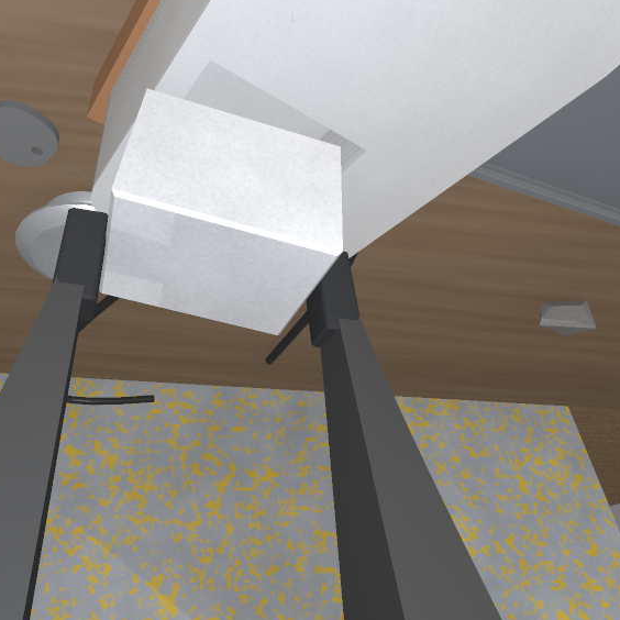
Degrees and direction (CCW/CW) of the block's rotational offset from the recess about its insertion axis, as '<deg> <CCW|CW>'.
18 CCW
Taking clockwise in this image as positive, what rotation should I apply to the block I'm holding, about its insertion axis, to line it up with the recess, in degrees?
+18°
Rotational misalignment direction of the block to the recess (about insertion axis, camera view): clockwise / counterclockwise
counterclockwise
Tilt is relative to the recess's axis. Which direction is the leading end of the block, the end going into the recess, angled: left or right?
right
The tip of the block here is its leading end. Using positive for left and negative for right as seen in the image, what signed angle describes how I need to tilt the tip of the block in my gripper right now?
7°
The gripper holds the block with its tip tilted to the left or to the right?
The tip is tilted to the right.
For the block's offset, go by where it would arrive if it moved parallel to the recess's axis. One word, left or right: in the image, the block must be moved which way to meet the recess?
right
